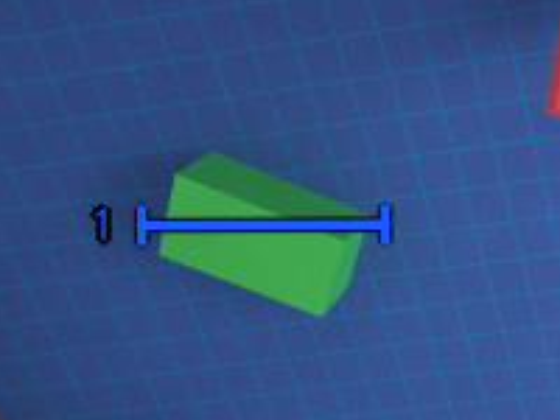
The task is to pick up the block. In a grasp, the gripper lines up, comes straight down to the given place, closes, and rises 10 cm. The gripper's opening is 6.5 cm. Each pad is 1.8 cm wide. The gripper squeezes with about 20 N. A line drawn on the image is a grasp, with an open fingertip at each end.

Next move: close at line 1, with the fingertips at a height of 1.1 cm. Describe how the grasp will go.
It's held firmly, and lifts cleanly.
